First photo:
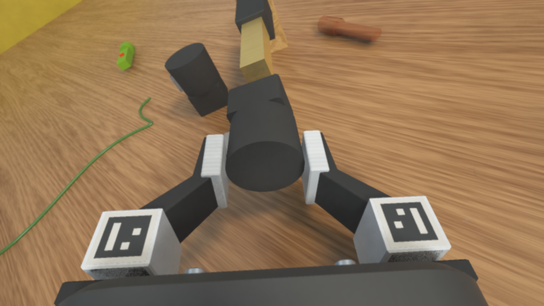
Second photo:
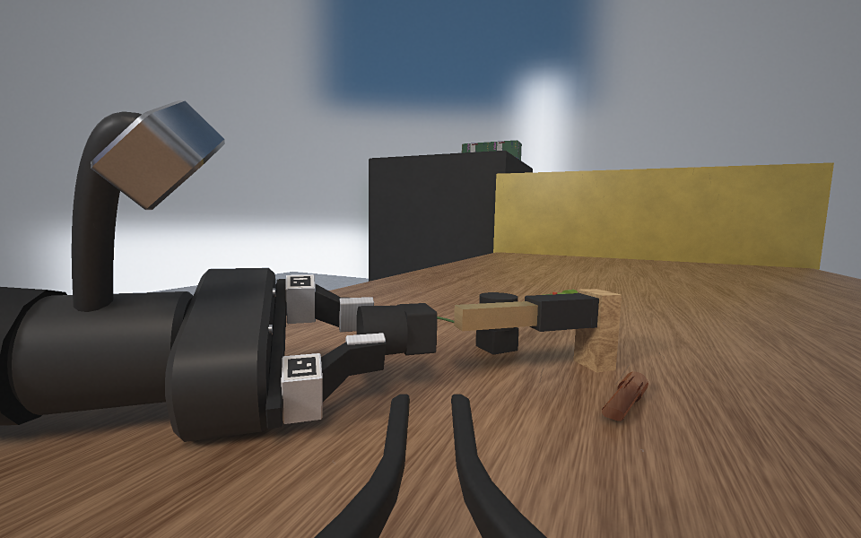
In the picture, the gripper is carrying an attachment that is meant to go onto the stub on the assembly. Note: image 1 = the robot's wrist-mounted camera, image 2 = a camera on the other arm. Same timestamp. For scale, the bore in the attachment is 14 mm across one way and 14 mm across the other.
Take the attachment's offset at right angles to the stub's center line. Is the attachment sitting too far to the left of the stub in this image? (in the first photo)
No

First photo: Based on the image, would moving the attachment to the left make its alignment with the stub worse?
No

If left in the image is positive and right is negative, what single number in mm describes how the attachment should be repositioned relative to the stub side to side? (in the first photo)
+1.7 mm

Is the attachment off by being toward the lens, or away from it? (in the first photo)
Away from the lens, 4.3 mm.

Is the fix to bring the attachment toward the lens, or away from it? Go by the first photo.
Toward the lens, 4.3 mm.

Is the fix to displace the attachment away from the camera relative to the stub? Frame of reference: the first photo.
No

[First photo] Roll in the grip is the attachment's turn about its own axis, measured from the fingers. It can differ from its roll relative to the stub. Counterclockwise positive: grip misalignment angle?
+19.5°

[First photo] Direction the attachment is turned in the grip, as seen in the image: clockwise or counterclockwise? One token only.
counterclockwise

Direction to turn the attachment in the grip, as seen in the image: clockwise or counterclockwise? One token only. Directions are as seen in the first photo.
clockwise
